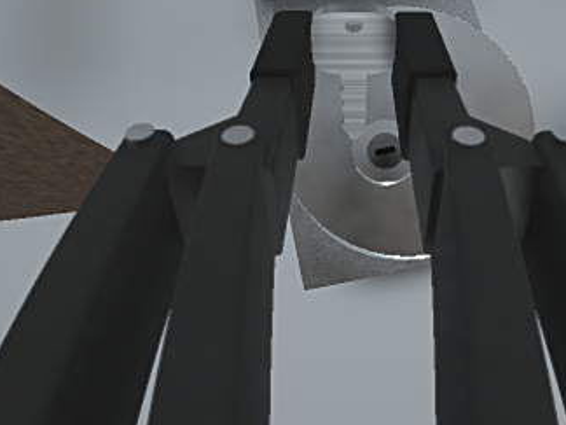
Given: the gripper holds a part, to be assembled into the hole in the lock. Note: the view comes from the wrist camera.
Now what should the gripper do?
Swing the part's rear end 21° down in the image, pivoting on its tip. Roll it 12° counterclockwise, as seen from its rear end. Move the part 10.8 mm right and 1.6 mm up in the image. Then push it straight in.
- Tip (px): [353, 136]
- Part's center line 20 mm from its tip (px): [353, 89]
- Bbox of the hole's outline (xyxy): [374, 145, 396, 156]
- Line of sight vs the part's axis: 36°
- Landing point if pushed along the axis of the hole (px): [353, 155]
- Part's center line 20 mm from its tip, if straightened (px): [353, 115]
